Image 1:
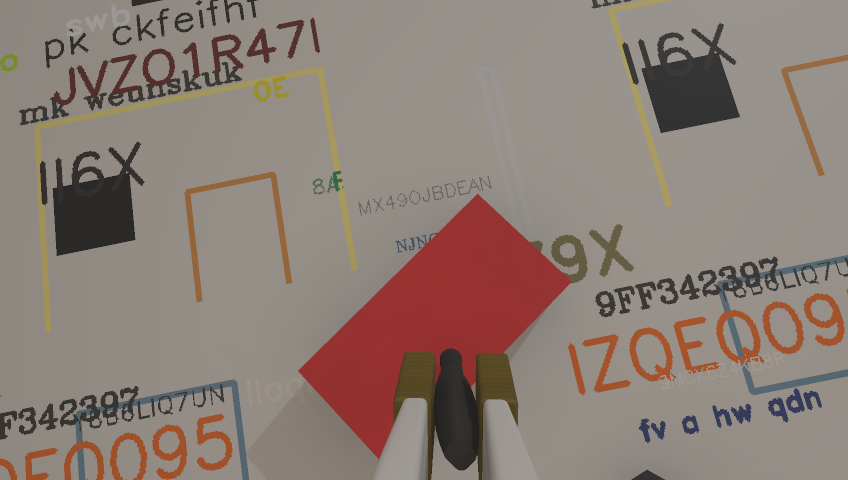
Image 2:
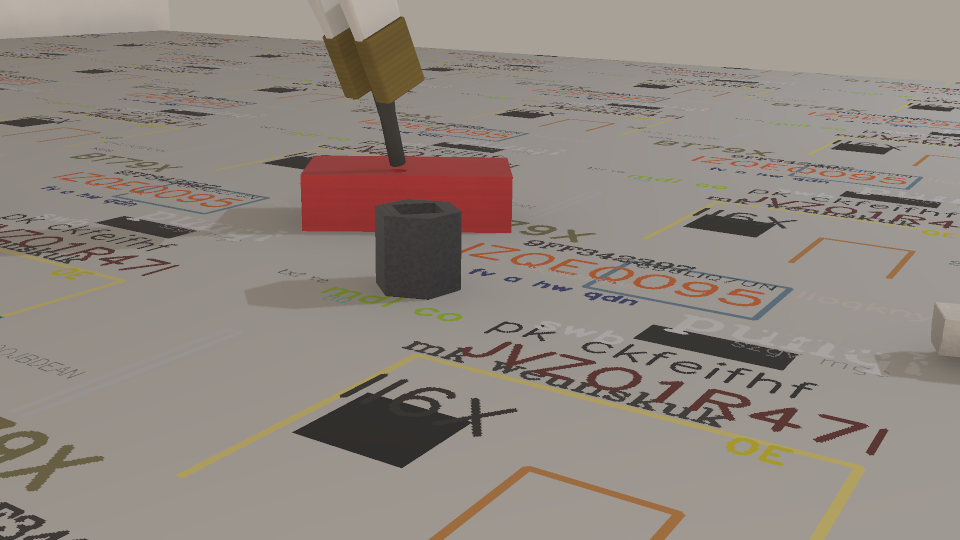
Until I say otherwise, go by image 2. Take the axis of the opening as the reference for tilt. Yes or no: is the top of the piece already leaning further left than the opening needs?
yes

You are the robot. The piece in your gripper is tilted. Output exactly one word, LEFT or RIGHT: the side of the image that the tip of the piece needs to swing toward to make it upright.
LEFT

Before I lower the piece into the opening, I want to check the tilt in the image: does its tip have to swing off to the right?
No

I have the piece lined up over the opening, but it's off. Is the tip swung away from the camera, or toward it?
Away from the camera.
